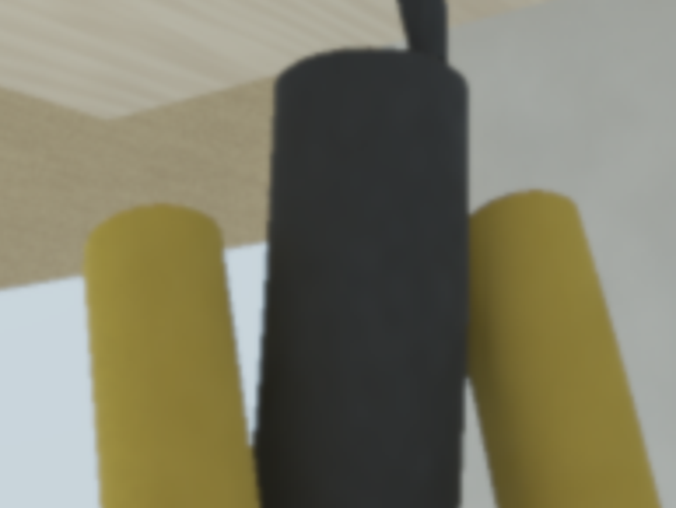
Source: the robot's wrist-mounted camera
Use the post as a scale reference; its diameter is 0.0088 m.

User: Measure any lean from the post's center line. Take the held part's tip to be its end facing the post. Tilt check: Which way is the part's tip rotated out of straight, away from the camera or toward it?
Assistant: The tip is rotated 7° away from the camera.

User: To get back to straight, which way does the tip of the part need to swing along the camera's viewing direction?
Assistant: Toward the camera

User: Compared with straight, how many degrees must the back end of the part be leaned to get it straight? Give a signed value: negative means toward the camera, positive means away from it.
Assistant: +7°

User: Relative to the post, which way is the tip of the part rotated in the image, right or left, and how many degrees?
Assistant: Right, 6 degrees

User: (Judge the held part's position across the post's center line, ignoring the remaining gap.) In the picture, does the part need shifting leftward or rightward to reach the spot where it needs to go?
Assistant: It needs shifting rightward.

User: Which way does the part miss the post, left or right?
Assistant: left

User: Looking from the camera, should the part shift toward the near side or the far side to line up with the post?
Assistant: Far side
